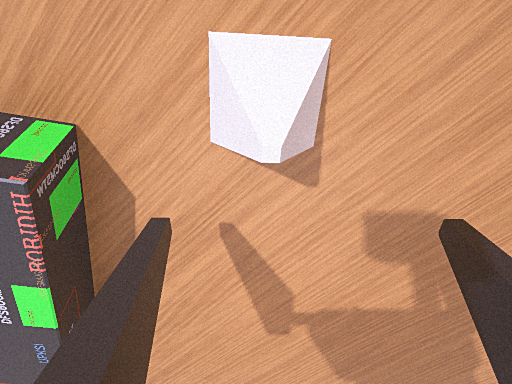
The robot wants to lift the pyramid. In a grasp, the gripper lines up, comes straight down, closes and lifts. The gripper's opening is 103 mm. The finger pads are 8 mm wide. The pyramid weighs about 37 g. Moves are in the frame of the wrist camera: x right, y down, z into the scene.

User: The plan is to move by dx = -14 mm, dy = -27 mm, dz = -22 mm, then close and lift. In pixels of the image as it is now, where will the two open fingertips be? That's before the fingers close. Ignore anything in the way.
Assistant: (110, 145) and (432, 148)

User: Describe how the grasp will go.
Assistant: It's held firmly, and lifts cleanly.

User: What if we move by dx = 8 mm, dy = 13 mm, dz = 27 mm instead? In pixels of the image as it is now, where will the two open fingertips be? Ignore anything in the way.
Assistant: (201, 248) and (427, 249)

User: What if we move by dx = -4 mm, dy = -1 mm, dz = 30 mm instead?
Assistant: (177, 216) and (400, 217)

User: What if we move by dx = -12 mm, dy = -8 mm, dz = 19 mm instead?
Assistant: (153, 202) and (392, 203)

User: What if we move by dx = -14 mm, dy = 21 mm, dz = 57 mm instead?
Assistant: (169, 253) and (361, 254)

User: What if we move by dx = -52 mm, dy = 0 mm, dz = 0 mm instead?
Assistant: (32, 224) and (304, 225)

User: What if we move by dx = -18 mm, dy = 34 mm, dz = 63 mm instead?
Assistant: (163, 276) and (350, 276)

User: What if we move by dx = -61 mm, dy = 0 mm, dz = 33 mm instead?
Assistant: (56, 218) and (276, 219)
